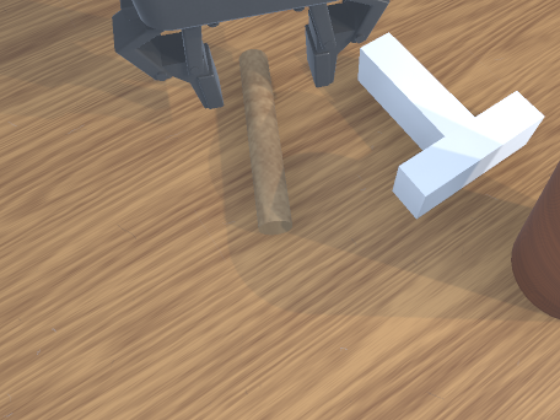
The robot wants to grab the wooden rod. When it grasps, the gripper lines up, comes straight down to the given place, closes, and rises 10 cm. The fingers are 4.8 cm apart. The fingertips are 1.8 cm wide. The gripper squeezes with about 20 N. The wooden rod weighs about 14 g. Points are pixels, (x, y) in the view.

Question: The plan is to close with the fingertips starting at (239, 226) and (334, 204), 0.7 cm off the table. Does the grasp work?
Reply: Yes
